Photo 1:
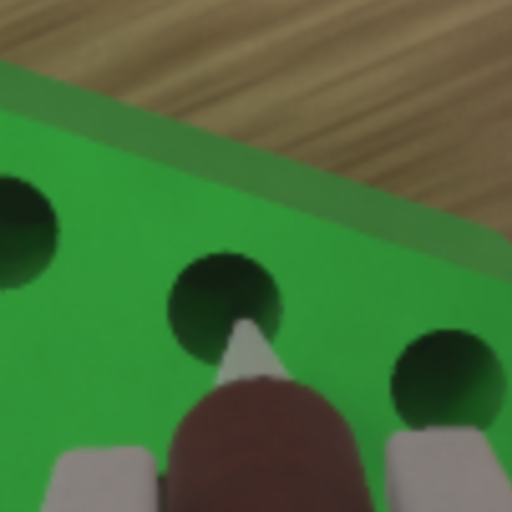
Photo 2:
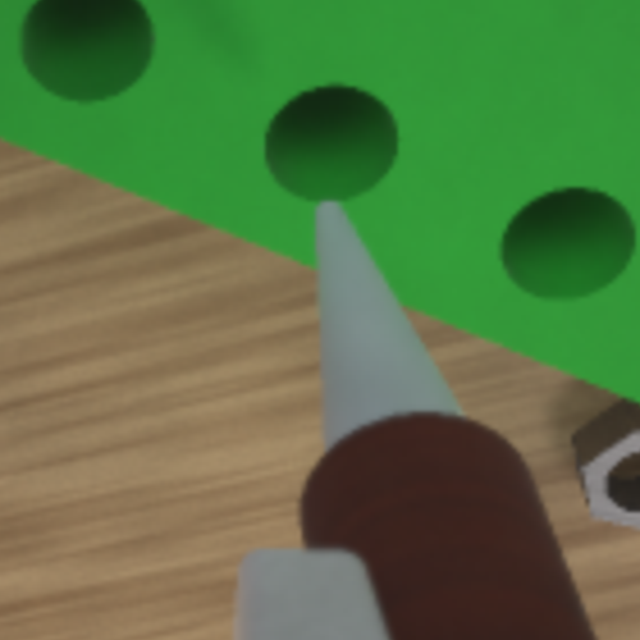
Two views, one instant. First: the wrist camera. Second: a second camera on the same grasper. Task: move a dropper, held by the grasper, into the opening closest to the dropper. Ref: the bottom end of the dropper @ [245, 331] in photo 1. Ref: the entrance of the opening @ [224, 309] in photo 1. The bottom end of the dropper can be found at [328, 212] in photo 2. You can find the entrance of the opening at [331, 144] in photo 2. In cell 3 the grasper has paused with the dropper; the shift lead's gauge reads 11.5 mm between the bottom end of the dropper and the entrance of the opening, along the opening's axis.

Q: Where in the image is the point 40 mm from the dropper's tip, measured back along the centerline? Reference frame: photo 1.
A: [263, 468]
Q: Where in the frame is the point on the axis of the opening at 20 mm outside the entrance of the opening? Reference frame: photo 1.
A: [232, 353]
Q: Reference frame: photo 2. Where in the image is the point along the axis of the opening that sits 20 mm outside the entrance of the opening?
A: [361, 265]
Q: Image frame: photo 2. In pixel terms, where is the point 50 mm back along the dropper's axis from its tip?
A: [444, 603]
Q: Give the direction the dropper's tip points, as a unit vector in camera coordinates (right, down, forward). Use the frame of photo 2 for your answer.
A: [0.08, -0.45, 0.89]
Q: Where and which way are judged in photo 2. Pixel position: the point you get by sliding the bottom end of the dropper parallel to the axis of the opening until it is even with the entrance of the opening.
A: [313, 145]
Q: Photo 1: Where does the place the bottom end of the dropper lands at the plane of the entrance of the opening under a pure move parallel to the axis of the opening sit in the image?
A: [240, 306]
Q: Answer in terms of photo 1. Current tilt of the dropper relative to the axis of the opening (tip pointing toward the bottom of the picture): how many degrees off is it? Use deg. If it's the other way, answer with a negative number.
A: -3
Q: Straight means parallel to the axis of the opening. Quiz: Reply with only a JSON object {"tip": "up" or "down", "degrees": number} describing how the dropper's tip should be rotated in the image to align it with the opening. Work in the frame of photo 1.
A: {"tip": "down", "degrees": 3}
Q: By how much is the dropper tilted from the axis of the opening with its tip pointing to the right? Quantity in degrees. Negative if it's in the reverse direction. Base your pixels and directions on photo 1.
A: 1
